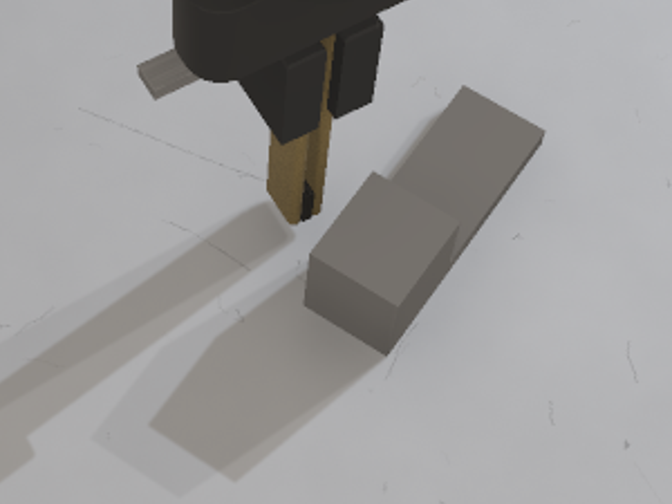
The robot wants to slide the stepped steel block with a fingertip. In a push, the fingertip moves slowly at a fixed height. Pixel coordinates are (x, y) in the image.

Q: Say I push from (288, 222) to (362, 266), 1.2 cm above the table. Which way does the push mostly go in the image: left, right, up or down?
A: right

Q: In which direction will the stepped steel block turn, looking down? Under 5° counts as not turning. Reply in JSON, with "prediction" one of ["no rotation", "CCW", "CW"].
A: {"prediction": "CCW"}
